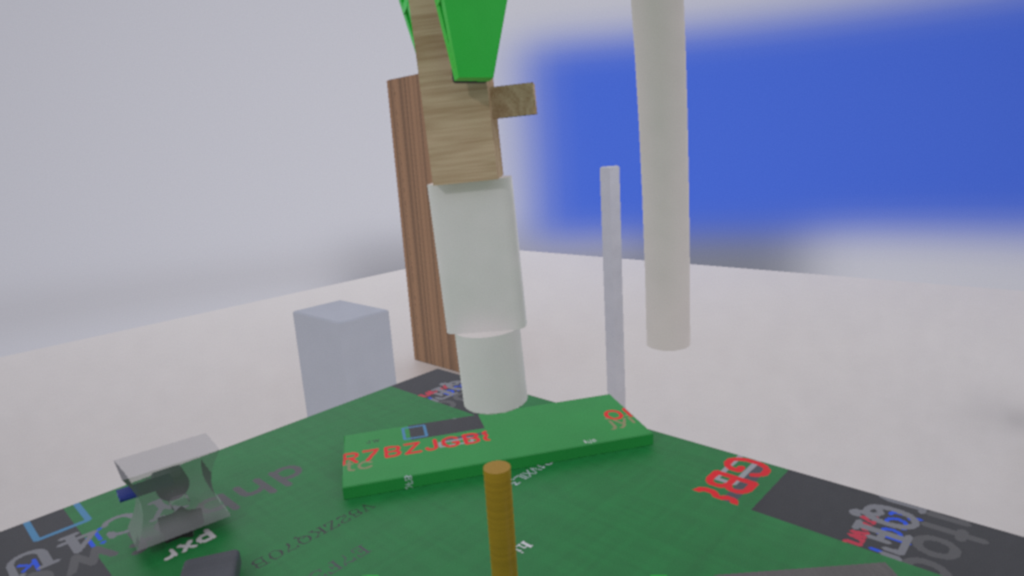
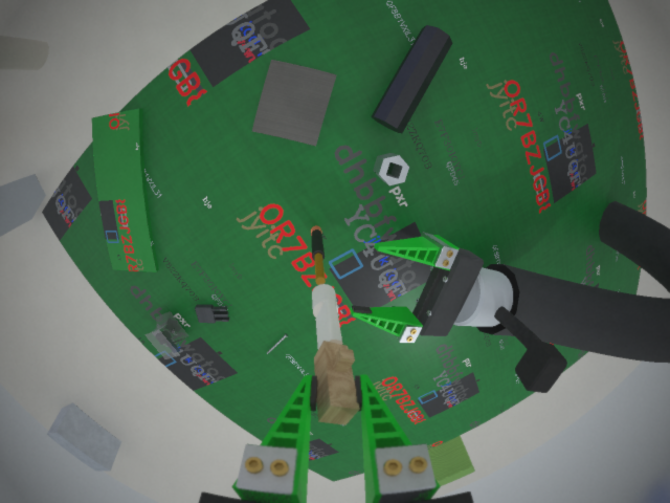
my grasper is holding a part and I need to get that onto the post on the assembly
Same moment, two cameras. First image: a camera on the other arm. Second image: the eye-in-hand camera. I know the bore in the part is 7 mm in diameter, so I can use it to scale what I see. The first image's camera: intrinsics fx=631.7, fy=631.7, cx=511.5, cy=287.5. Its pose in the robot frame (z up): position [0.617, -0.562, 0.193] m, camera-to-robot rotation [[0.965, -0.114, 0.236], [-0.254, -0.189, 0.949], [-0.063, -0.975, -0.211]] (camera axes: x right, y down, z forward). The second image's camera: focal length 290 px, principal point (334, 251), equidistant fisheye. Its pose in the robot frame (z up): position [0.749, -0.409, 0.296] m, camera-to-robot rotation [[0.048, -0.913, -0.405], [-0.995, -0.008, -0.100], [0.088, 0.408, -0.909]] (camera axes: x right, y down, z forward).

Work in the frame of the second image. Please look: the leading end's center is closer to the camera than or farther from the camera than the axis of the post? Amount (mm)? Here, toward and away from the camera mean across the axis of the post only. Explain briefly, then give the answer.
The second image: leading end at (323, 293), post at (320, 281)
The first image: leading end at (495, 400), post at (496, 467)
Let g be the gap along the axis, d the offset away from the second image's camera, and s the offset to the right in the second image
s ≈ 1.2 mm
In the second image it looks 8.4 mm out along the axis: 0.5 g + 0.87 d - 0.01 s = 8.4
In the first image it looks 15.4 mm out along the axis: 0.88 g - 0.14 d - 0.45 s = 15.4
Solving: g = 18.0 mm, d = -0.7 mm
=> closer, 0.7 mm
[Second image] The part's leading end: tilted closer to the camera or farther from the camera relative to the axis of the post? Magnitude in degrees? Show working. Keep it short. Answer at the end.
If it were straight, the part would be seen about 33° from end-on
It's seen about 35° from end-on
Its tail end leans 35 - 33 = 2° farther from the camera, so its leading end points closer to the camera
=> closer, 2°
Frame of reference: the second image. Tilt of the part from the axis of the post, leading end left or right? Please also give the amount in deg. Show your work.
Leading end at (323, 293)
50 mm back along its center line: (329, 347)
If it were straight, that would be at (328, 344)
The difference has a component of 0.8 px right
At about 1.91 px/mm, that's 0.8 / 1.91 = 0.4 mm
Its tail end leans asin(0.4 / 50) = 0° that way
=> 0°
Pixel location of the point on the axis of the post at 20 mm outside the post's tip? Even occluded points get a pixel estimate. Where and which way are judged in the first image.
(491, 391)
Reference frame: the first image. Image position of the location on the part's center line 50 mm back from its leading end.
(471, 194)
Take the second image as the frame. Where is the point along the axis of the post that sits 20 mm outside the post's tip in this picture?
(321, 296)
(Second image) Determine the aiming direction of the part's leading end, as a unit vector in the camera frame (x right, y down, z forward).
[-0.10, -0.45, 0.89]
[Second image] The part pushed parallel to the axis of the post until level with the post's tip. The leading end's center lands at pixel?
(322, 280)
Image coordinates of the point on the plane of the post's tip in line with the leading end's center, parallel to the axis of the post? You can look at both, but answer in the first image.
(500, 468)
